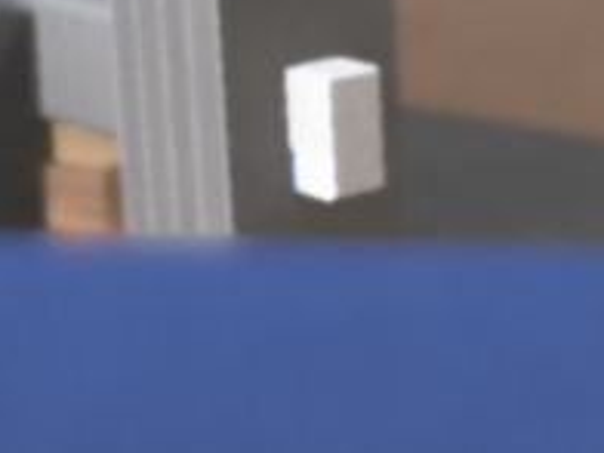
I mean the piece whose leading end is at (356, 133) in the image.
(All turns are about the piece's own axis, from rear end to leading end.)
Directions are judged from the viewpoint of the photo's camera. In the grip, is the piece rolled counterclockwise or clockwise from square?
clockwise
